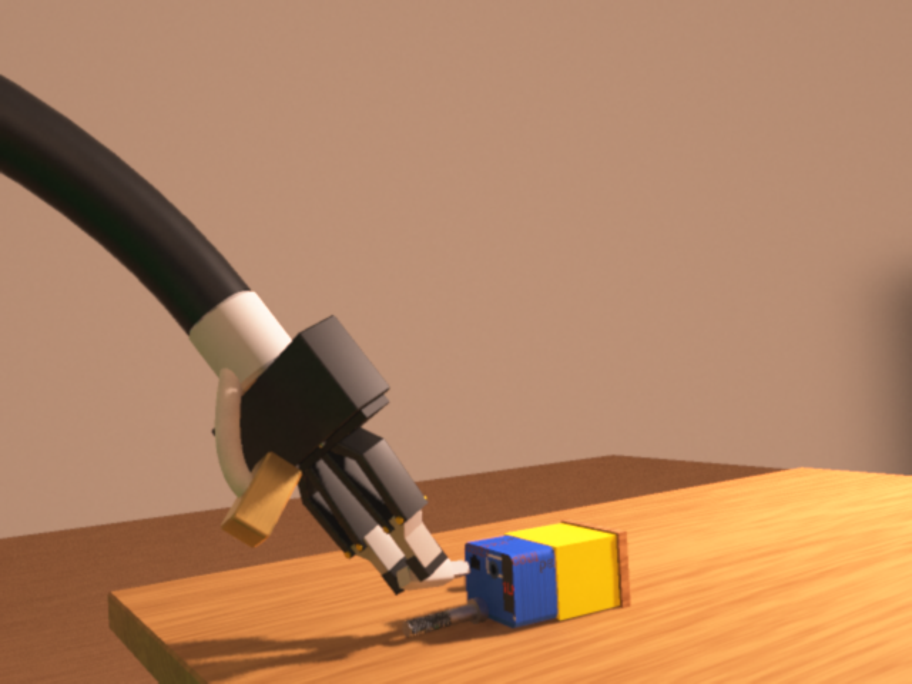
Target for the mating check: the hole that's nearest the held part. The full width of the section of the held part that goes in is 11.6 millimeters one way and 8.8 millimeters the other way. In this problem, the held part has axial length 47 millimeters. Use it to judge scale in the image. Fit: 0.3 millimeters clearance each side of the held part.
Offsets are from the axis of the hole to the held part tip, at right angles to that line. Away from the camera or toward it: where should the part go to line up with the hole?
Away from it
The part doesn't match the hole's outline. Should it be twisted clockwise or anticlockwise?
clockwise
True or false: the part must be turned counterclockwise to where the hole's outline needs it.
False
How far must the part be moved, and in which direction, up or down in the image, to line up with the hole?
3 mm up
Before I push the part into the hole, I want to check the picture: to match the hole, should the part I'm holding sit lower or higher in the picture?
higher
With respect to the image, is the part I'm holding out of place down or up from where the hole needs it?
down
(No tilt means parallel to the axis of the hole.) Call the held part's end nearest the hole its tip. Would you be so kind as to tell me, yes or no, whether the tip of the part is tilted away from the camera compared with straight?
Yes
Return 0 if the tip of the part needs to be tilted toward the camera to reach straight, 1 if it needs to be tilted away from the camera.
0
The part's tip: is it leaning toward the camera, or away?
away
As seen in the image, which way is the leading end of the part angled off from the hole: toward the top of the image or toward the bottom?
bottom
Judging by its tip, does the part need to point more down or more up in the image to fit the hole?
up
